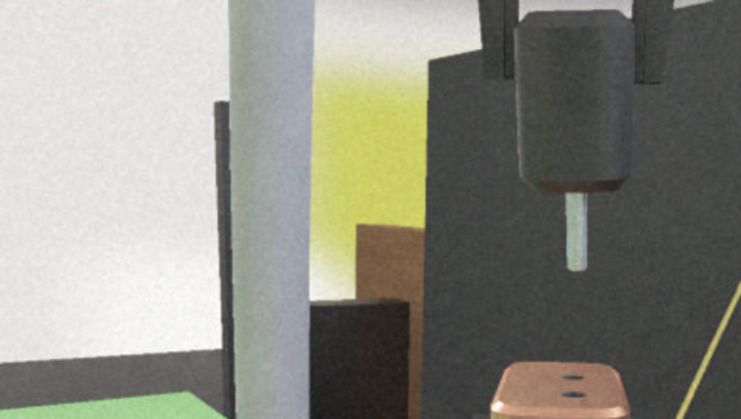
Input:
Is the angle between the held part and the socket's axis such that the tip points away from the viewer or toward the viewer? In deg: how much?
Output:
11.5 degrees away

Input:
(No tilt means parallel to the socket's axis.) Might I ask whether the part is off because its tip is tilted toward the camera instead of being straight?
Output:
No

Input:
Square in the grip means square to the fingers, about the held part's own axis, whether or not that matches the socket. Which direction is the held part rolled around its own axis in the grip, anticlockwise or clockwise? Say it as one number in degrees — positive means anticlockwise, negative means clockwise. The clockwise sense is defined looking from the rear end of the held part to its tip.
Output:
0.3

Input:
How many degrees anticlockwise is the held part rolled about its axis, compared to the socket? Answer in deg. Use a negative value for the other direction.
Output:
0.0

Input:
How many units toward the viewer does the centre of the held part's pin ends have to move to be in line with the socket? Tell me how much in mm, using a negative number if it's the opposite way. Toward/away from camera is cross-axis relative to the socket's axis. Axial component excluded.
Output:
0.0
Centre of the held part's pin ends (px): x=576, y=258
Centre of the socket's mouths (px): x=573, y=385
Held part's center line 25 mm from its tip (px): x=575, y=147
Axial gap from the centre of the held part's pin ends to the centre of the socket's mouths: 30.5 mm
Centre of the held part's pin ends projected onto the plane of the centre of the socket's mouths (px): x=572, y=385
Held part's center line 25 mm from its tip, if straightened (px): x=580, y=147
